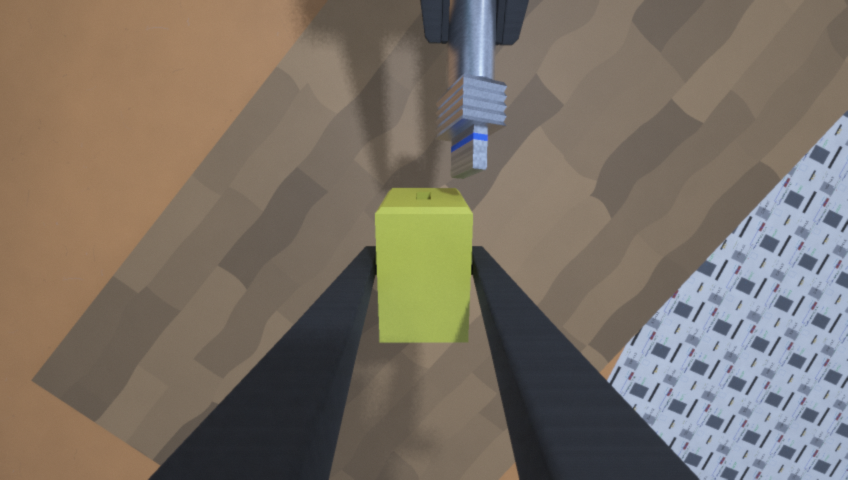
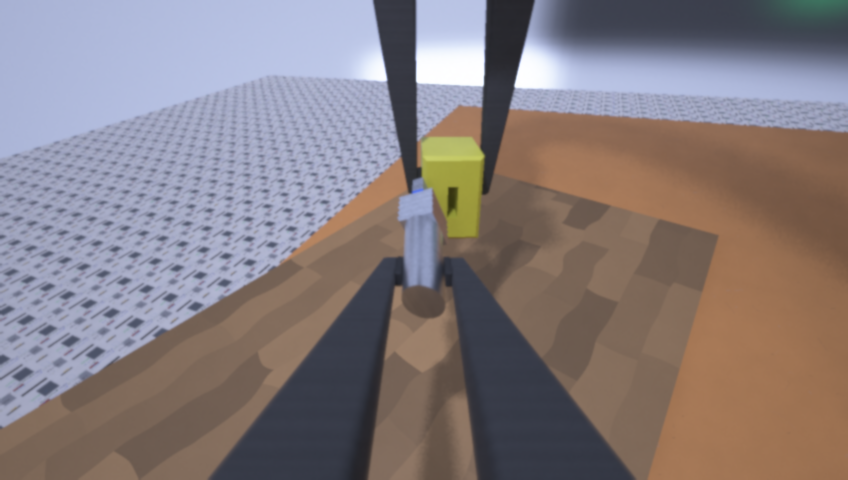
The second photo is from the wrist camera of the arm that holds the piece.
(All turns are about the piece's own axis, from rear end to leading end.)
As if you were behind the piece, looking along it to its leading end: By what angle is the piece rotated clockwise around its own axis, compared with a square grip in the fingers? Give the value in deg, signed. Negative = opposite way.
-20
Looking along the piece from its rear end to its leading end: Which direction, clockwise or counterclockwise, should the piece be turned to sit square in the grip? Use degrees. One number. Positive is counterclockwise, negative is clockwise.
-20
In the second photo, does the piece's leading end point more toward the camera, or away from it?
away
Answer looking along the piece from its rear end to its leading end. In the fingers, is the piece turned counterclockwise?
yes
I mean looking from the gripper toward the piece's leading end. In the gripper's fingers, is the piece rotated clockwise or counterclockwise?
counterclockwise
